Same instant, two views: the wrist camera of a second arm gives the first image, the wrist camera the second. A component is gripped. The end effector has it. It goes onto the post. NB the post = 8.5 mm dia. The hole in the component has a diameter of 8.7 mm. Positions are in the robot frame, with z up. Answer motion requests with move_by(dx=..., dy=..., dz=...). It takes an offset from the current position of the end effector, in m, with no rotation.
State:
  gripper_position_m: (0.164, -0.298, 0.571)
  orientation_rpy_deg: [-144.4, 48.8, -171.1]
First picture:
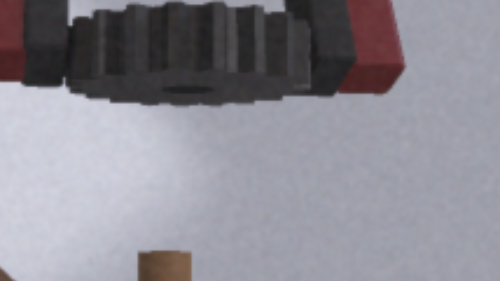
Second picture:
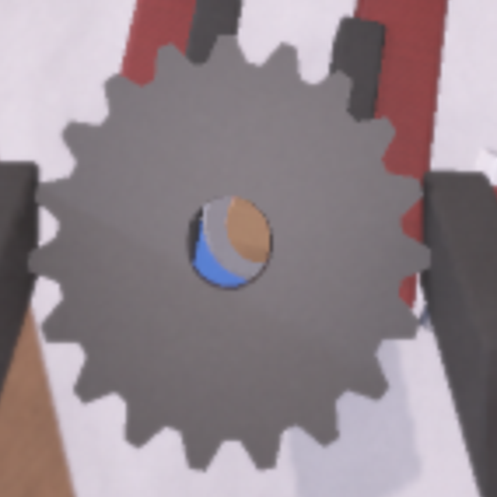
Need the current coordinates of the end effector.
(0.164, -0.298, 0.571)
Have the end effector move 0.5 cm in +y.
move_by(dx=0.000, dy=0.005, dz=0.000)
